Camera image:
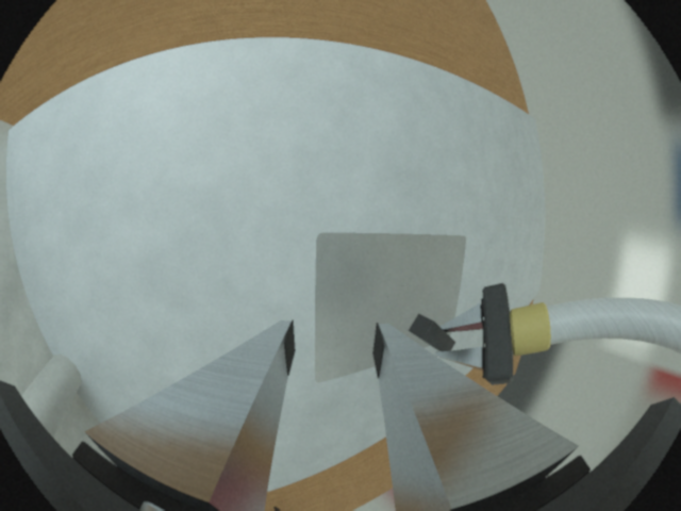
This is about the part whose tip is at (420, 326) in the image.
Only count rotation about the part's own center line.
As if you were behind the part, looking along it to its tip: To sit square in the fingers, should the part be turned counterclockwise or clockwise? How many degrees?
clockwise, 31°

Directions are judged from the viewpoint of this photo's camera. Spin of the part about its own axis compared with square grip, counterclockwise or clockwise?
clockwise
